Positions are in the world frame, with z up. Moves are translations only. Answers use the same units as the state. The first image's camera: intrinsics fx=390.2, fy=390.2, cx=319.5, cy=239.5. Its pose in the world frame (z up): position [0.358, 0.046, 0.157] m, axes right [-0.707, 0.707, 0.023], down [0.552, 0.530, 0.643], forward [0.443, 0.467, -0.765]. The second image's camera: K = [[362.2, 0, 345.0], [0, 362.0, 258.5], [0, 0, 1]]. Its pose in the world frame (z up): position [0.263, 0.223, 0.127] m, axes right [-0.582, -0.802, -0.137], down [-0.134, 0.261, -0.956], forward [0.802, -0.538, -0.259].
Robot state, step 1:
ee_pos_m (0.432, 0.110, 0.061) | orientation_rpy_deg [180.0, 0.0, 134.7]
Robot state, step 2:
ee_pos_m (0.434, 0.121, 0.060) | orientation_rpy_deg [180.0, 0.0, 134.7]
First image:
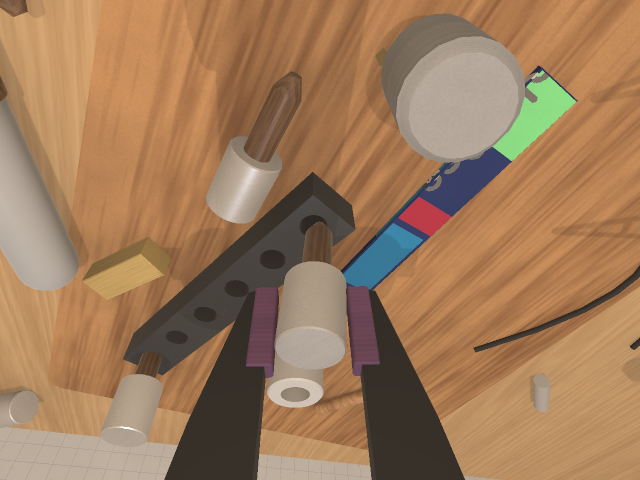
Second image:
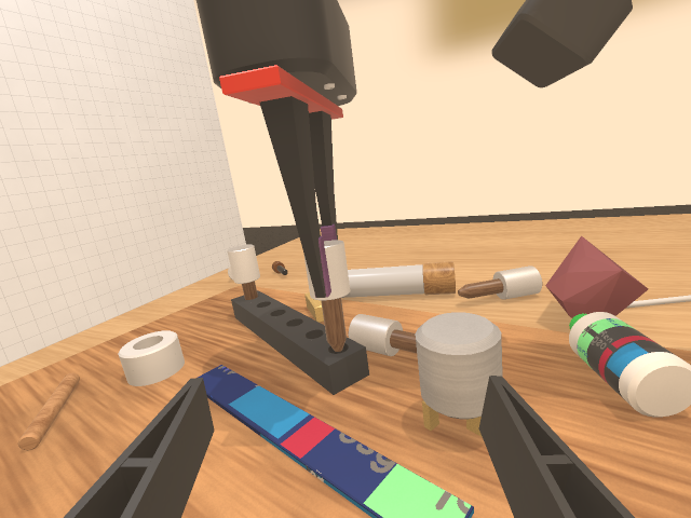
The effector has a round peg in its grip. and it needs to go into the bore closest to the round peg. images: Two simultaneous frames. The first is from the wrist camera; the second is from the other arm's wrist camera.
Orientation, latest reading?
[180.0, 0.0, 134.7]
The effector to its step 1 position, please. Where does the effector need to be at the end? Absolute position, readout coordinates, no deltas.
(0.432, 0.110, 0.061)
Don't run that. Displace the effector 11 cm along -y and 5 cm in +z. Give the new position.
(0.434, 0.011, 0.110)
